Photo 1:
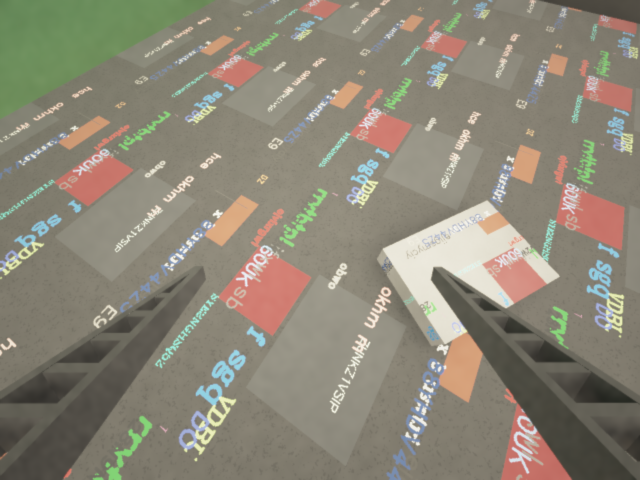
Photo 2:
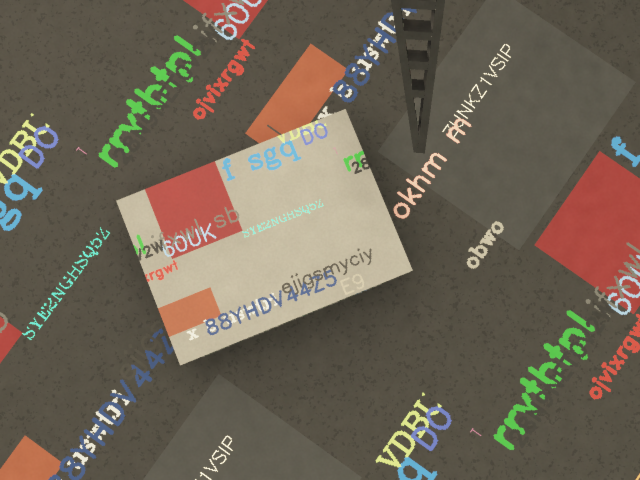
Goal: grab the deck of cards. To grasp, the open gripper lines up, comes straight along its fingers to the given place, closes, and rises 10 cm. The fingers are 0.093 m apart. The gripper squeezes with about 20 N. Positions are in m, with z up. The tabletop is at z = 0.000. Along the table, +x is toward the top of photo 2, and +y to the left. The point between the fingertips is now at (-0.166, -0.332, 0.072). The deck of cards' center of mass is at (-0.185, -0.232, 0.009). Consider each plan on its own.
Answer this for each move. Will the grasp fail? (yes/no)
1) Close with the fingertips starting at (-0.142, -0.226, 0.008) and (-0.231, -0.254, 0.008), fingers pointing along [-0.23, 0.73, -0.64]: no
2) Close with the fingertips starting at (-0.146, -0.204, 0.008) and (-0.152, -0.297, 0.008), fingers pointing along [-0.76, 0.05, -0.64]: yes
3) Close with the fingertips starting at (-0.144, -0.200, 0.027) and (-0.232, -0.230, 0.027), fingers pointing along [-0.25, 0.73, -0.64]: yes
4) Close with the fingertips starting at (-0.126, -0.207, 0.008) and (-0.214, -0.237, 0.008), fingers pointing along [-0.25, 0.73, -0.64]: yes
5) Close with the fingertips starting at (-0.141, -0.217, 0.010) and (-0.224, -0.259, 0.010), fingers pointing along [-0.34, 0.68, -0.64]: no
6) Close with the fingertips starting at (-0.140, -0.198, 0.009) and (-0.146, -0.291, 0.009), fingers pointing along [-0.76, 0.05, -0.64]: yes
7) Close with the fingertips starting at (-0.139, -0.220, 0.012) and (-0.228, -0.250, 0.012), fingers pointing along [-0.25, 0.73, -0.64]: no
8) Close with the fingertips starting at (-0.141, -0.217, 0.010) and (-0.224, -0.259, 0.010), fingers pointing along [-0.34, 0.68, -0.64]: no
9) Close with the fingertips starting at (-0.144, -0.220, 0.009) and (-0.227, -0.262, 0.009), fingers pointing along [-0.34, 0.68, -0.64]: no
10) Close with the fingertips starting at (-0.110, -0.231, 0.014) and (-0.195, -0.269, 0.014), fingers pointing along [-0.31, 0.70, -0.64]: yes
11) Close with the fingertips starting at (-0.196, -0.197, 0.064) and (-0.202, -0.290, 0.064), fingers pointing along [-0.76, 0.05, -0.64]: yes
